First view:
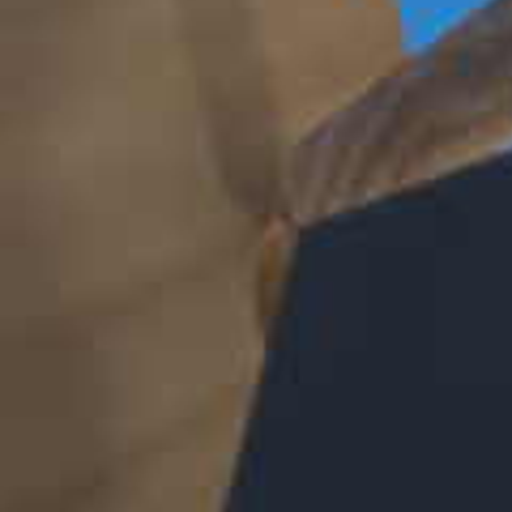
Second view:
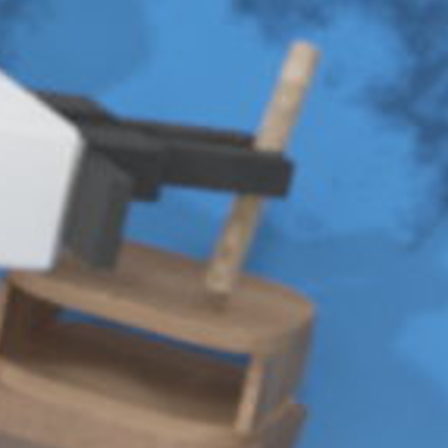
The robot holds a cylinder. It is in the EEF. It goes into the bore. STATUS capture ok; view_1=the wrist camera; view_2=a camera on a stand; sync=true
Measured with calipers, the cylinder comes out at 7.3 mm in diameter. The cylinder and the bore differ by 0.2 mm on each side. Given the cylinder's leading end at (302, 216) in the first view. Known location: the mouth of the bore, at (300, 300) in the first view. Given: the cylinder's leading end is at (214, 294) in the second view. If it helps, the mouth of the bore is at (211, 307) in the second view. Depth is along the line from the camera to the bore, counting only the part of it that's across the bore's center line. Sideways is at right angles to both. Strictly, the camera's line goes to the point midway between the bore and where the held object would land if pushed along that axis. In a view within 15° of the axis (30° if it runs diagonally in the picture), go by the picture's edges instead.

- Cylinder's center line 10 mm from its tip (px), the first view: (444, 112)
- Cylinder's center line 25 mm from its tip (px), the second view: (252, 192)
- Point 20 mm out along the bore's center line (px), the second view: (231, 223)
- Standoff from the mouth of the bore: 1.9 mm
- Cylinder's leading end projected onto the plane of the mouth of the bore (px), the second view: (212, 302)
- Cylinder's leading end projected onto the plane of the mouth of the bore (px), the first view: (274, 226)

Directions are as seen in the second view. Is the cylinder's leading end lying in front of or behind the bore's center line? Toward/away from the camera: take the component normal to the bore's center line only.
Behind

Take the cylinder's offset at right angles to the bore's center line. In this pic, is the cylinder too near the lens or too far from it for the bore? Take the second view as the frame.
Too far

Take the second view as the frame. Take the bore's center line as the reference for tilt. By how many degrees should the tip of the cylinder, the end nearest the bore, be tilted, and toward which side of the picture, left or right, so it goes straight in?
8° to the right
